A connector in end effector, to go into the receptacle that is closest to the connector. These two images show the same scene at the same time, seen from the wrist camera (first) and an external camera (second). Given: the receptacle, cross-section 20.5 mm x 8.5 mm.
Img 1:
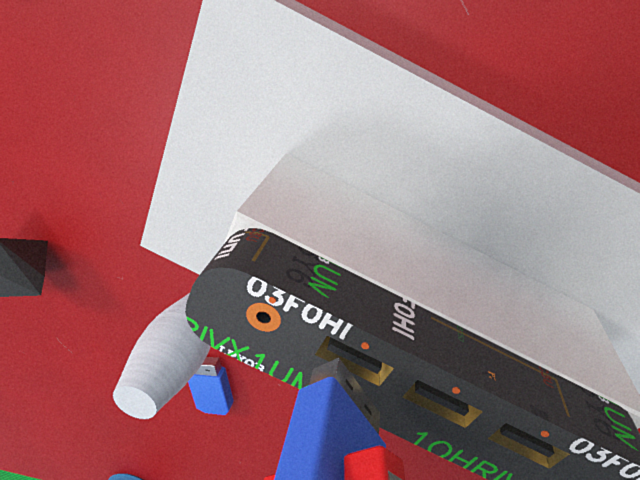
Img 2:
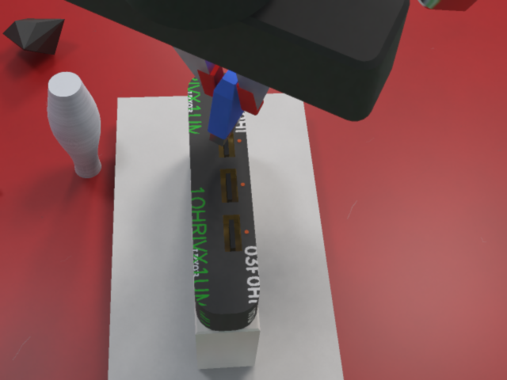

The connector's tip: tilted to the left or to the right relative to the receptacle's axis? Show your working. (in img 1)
Tip at (347, 390)
20 mm back along its center line: (337, 455)
If it were straight, that would be at (333, 460)
The difference has a component of 3.3 px to the right
At about 4.61 px/mm, that's 3.3 / 4.61 = 0.7 mm
Its back end leans asin(0.7 / 20) = 2° that way, so its tip points to the left
=> Left
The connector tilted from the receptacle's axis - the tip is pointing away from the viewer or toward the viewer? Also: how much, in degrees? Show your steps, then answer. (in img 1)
Tip at (347, 390)
20 mm back along its center line: (337, 455)
If it were straight, that would be at (333, 460)
The difference has a component of 5.3 px toward the viewer
At about 2.81 px/mm, that's 5.3 / 2.81 = 1.9 mm
Its back end leans asin(1.9 / 20) = 5° that way, so its tip points away from the viewer
=> Away, 5°
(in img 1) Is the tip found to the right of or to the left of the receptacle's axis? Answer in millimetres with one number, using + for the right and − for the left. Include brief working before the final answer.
Tip at (347, 390), receptacle at (353, 361)
Gap along the axis ≈ 9.7 mm
Pushed straight in, it lands at (352, 363)
Its miss has a component of 1.3 px to the left
Scale that way ≈ 3.63 px/mm
Offset = 1.3 / 3.63 = 0.4 mm
=> -0.4
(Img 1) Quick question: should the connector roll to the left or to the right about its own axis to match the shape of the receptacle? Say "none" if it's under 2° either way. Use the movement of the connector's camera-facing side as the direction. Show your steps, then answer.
Across its tip, its midline runs from (334, 395) to (360, 385)
Matched to the receptacle, that would run from (340, 400) to (353, 380)
So it's rolled about 31° to the right
=> Left
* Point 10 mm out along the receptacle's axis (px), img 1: (348, 389)
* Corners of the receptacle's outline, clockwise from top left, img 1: (327, 335), (394, 368), (379, 386), (314, 354)
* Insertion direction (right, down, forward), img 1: [0.19, -0.48, 0.86]
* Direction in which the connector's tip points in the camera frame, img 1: [0.15, -0.40, 0.90]
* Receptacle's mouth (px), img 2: (226, 141)
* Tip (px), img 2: (224, 130)
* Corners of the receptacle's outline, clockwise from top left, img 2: (217, 126), (232, 125), (235, 157), (219, 157)
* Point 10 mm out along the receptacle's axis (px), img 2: (226, 130)
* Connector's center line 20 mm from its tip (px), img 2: (229, 106)
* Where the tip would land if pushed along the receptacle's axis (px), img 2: (224, 141)
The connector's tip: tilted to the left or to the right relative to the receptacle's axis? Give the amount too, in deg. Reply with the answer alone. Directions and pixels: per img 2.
Left, 6°
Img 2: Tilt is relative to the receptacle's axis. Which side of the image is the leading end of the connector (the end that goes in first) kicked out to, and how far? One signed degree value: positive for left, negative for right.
6°
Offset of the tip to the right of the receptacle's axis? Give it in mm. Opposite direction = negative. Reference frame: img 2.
-0.9
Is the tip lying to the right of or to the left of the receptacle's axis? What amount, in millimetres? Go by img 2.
Left, 0.9 mm
